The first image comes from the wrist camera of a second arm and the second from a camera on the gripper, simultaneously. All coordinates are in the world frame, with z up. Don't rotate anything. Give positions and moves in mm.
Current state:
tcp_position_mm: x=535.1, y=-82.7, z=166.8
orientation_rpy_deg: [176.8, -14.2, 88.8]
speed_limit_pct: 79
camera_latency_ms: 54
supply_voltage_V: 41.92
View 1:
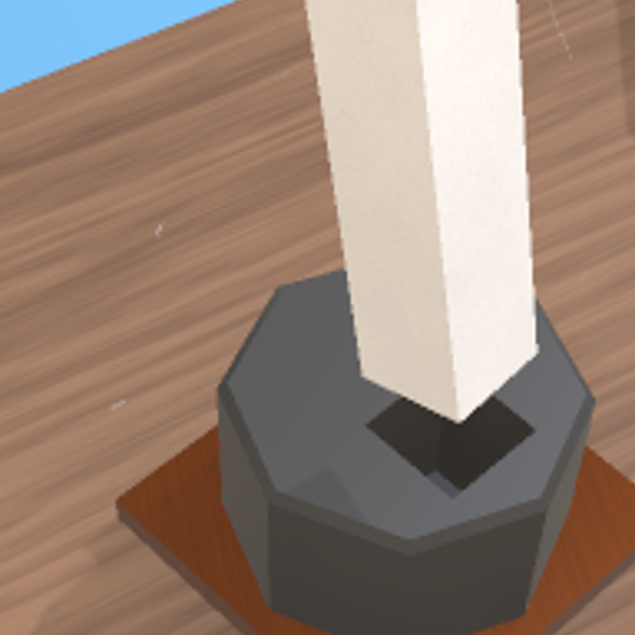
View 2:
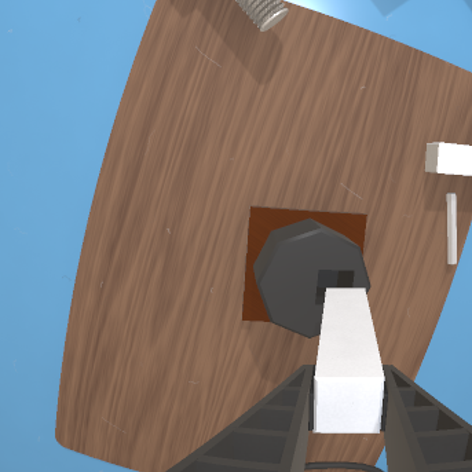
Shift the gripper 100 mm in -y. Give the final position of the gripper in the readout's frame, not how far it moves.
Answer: x=535.1, y=-182.7, z=166.8
